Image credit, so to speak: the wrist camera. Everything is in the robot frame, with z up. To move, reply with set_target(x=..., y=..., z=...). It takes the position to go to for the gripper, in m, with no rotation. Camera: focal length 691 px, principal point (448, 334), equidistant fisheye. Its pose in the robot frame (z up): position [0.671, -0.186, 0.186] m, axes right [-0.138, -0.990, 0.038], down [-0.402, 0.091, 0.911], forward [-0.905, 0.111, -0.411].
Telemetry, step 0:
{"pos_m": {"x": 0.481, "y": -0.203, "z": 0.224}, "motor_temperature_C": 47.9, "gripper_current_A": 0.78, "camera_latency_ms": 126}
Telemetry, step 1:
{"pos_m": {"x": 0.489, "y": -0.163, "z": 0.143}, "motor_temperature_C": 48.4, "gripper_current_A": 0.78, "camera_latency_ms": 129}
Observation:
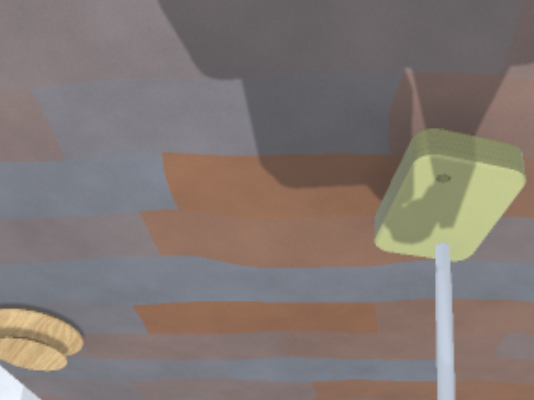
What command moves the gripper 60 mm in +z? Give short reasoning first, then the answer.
Now at {"x": 0.489, "y": -0.163, "z": 0.143}
Move by {"x": 0.000, "y": 0.000, "z": 0.060}
x: 0.489 + 0.000 = 0.489
y: -0.163 + 0.000 = -0.163
z: 0.143 + 0.060 = 0.203
Final answer: set_target(x=0.489, y=-0.163, z=0.203)

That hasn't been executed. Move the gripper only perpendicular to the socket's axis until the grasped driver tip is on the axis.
set_target(x=0.488, y=-0.164, z=0.143)

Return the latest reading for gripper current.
0.78 A

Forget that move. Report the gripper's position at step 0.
{"x": 0.481, "y": -0.203, "z": 0.224}
